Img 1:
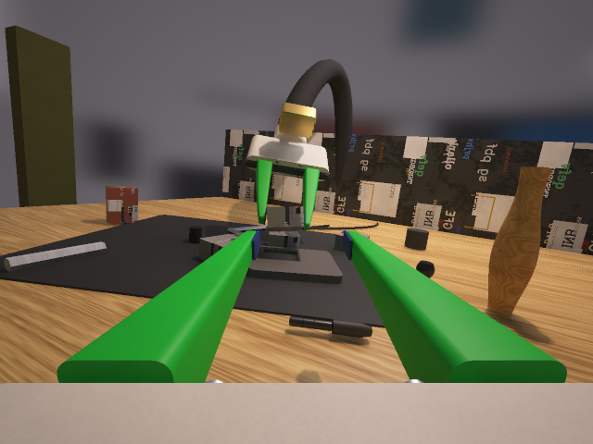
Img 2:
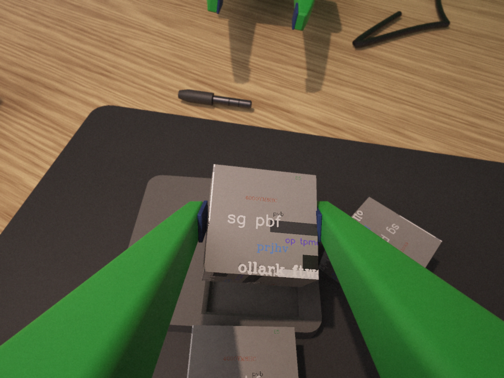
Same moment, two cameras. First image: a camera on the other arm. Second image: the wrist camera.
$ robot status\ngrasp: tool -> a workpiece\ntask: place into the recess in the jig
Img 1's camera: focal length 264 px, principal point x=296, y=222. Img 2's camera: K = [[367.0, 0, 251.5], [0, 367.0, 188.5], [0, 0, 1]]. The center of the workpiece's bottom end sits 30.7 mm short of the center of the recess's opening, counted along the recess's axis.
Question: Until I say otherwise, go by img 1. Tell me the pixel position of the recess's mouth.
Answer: x=280, y=253
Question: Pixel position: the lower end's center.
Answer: x=284, y=229
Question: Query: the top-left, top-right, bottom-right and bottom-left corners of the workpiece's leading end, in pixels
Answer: x=267, y=227, x=304, y=226, x=300, y=230, x=267, y=231
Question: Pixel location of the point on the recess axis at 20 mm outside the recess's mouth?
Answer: x=282, y=237
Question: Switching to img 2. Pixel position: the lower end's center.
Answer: x=254, y=235
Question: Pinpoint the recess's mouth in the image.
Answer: x=254, y=270
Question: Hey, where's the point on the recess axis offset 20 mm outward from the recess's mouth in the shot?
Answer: x=257, y=249
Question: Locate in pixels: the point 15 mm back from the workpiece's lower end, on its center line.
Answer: x=260, y=225
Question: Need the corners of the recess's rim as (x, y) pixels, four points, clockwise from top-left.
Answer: x=215, y=232, x=295, y=237, x=299, y=315, x=206, y=310
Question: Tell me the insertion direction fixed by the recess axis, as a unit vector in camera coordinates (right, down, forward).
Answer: [-0.06, 0.66, 0.75]
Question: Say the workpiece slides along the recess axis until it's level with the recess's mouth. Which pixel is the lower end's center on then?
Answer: x=250, y=270
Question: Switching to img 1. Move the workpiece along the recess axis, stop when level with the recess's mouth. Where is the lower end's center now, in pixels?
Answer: x=282, y=253
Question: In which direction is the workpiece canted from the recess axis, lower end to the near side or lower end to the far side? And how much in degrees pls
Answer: 19° to the near side
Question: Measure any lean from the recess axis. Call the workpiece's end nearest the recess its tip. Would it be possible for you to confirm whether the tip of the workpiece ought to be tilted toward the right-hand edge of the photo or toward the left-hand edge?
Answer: It ought to be tilted toward the left-hand edge.
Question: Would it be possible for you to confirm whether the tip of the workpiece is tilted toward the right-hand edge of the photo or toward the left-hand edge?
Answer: It is tilted toward the right-hand edge.
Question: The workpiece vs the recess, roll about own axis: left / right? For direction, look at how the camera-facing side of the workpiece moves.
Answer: right
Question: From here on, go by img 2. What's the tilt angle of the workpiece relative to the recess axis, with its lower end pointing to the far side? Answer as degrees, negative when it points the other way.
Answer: 19
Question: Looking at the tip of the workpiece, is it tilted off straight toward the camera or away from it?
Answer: Away
